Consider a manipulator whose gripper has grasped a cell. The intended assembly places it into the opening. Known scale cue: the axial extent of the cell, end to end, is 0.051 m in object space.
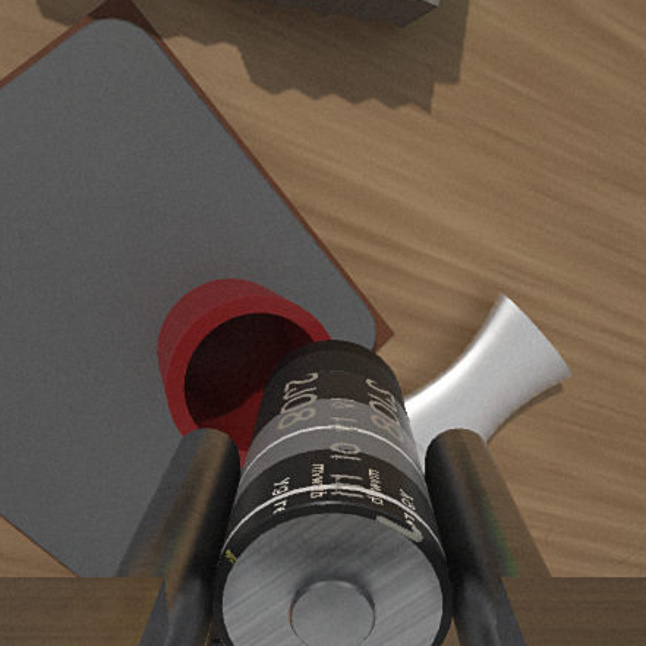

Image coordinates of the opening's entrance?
(257, 383)
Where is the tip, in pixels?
(332, 405)
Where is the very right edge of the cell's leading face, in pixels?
(402, 407)
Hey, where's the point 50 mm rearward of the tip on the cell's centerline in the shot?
(332, 609)
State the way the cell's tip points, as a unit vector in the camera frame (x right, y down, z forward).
[0.00, -0.28, 0.96]
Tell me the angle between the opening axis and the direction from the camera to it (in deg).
20°
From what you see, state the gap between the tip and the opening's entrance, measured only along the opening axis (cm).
0.8 cm
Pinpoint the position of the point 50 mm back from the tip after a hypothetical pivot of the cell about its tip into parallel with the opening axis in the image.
(482, 544)
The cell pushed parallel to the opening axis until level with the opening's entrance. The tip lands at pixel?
(319, 393)
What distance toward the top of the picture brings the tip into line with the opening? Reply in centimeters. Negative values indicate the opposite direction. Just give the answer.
0.3
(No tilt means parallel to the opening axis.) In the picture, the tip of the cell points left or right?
right
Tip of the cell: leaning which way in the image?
Right
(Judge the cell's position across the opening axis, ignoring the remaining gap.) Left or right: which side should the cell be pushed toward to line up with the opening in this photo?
left
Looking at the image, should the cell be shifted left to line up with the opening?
Yes
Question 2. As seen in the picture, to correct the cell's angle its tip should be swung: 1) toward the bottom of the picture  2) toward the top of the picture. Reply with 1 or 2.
1
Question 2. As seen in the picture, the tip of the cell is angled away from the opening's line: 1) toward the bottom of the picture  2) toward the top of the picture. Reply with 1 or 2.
2
